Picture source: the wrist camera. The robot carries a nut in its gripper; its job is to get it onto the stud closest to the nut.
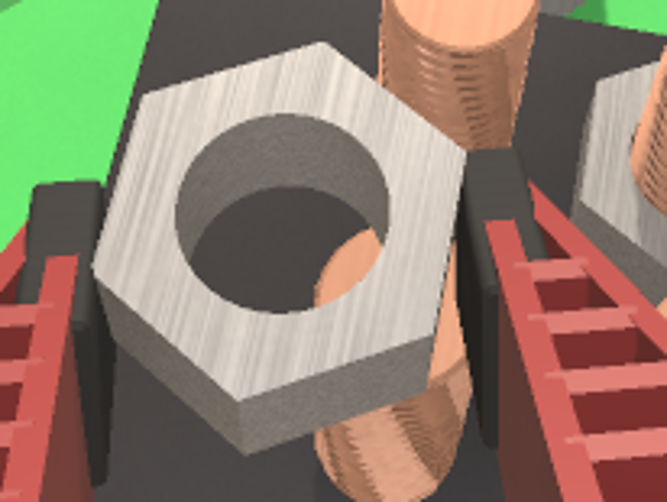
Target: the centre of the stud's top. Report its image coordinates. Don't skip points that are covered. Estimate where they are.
[400, 303]
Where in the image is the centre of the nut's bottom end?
[287, 277]
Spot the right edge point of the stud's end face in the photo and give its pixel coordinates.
[481, 304]
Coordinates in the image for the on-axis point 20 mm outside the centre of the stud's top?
[409, 222]
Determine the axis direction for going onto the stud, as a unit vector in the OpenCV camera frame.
[-0.07, 0.52, 0.85]
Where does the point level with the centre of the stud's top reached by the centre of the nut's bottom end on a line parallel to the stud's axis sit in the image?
[290, 329]
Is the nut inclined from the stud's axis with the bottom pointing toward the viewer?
yes
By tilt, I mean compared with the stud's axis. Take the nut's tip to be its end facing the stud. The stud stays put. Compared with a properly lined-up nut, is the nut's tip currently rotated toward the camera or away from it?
The tip is rotated 2° toward the camera.
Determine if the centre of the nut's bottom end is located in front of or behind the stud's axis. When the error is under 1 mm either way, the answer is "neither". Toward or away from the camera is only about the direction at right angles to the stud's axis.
in front
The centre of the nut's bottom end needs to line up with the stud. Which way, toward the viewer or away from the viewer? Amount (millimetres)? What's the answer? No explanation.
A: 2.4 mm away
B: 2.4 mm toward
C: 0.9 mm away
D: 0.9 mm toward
A
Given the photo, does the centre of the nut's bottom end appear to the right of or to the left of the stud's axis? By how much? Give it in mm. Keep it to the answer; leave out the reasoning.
9.7 mm left
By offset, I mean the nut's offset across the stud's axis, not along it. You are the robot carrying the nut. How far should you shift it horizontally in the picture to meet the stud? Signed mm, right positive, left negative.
+9.7 mm
